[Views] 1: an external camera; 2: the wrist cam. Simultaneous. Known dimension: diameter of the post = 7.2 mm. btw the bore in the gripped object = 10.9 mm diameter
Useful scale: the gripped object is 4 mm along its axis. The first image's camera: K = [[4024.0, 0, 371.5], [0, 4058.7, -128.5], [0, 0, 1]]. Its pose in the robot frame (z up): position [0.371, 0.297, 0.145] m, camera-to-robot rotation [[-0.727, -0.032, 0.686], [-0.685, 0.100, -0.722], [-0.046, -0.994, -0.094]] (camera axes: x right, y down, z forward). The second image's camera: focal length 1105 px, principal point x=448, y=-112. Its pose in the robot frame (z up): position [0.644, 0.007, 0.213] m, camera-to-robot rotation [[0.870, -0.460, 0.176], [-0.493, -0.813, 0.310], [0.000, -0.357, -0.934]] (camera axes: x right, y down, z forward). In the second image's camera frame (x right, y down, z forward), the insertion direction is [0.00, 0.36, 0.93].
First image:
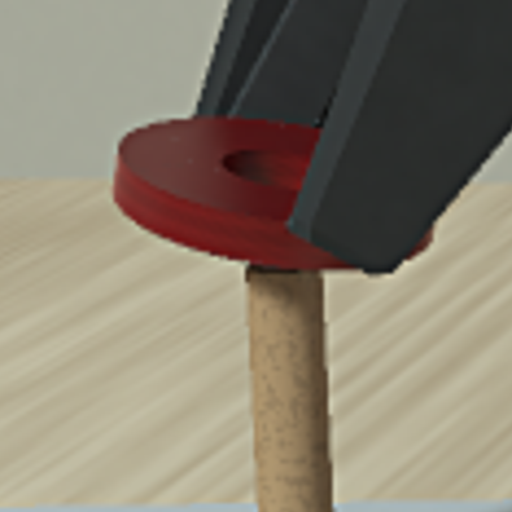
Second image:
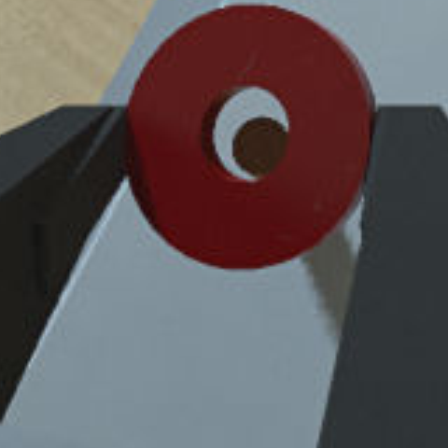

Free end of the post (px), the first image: x=283, y=266
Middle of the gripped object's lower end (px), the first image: x=272, y=215
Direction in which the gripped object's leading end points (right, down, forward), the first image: [-0.15, 0.96, 0.23]
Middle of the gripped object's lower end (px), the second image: x=257, y=133
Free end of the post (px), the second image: x=260, y=145
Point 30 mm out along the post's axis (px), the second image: x=212, y=103
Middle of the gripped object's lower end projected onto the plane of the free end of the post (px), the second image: x=263, y=139
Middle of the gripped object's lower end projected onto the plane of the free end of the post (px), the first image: x=275, y=266

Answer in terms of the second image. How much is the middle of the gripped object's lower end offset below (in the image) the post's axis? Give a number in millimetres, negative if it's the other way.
-0.8

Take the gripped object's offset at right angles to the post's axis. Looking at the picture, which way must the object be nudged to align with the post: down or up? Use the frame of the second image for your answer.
Down

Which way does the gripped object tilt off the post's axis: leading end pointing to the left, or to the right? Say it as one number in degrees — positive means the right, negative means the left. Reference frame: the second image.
10.6

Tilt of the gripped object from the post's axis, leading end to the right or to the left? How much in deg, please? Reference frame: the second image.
Right, 10.6°

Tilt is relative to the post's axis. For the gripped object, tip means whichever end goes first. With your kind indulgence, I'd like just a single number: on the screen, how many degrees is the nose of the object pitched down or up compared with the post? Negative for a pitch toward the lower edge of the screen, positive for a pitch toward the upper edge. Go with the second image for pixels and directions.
+8.2°

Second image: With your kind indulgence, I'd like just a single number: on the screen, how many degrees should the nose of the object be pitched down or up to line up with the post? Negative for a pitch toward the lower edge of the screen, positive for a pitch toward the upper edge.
-8.2°

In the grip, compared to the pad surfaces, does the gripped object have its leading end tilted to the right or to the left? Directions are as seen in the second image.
Right

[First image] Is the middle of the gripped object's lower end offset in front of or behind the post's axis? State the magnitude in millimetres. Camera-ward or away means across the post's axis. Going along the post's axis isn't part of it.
Behind, 0.1 mm
